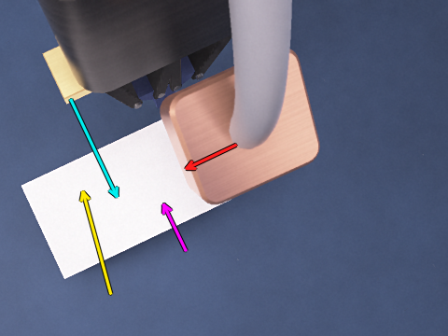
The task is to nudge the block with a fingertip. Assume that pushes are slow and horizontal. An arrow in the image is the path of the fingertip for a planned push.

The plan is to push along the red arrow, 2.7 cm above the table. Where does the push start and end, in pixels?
From (235, 145) to (186, 168)

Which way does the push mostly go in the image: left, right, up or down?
left

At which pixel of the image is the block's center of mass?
(129, 196)

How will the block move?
It slides along with almost no turn.
